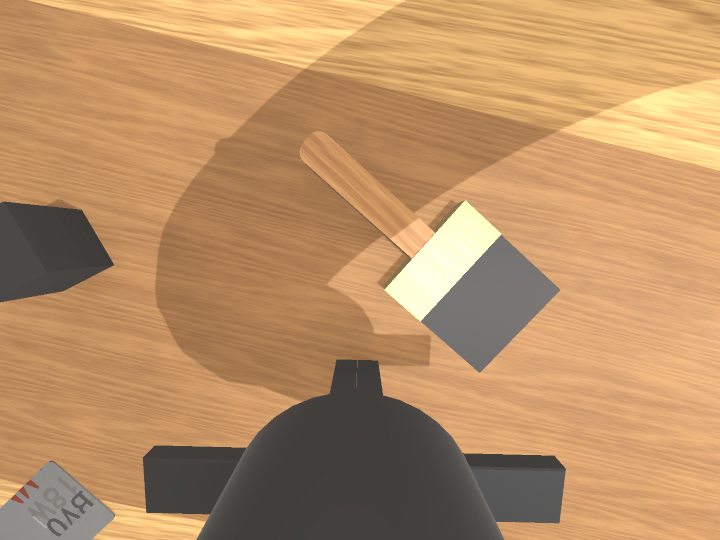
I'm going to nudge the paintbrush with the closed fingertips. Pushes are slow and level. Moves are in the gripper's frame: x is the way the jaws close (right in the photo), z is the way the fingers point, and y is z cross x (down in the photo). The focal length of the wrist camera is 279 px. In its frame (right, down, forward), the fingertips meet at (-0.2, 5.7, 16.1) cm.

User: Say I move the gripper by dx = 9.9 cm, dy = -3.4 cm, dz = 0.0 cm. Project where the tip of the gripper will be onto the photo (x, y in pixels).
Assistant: (534, 315)

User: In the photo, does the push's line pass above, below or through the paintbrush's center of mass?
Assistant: Below it

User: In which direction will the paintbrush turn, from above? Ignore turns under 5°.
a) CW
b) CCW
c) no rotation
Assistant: b

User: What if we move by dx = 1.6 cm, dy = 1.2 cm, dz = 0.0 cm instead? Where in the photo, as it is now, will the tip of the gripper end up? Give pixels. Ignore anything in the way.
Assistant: (384, 389)
